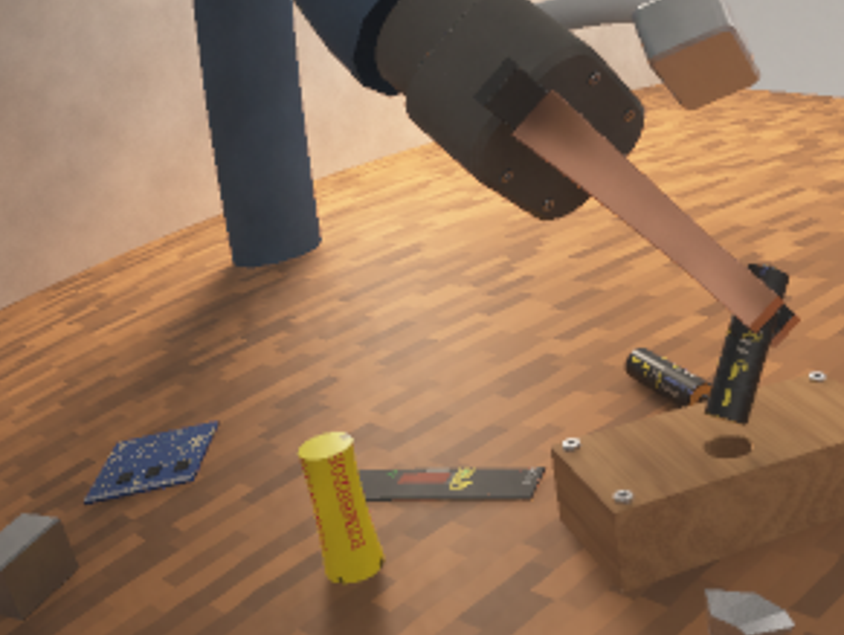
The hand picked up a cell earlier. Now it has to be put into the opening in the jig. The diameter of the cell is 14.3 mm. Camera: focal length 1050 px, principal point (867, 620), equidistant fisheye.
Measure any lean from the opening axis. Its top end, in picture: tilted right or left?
right
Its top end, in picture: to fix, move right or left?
left
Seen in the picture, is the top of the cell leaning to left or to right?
right
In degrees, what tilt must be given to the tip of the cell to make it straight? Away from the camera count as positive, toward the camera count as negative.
+28°
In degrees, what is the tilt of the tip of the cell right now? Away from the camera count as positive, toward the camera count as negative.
-28°
